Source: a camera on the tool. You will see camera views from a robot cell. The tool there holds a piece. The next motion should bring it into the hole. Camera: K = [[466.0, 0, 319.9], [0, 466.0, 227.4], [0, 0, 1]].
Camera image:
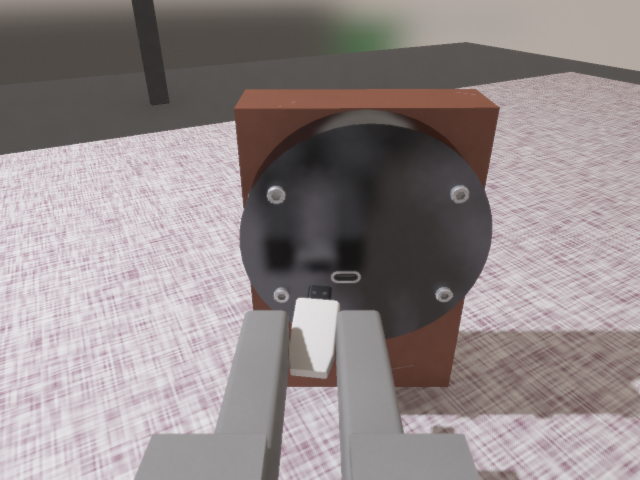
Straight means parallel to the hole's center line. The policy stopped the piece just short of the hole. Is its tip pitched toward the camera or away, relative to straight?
Its tip is pitched toward the camera.
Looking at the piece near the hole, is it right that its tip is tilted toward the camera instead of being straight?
Yes
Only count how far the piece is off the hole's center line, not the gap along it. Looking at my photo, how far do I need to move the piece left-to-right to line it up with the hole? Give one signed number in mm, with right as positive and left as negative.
+9 mm
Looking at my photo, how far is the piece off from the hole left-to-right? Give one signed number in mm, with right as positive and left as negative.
-9 mm
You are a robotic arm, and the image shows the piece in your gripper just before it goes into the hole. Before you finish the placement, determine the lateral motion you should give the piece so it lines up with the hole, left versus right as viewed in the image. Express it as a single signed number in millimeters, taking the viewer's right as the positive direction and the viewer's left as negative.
+9 mm
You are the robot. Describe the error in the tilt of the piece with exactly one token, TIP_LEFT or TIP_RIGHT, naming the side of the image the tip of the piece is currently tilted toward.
TIP_RIGHT
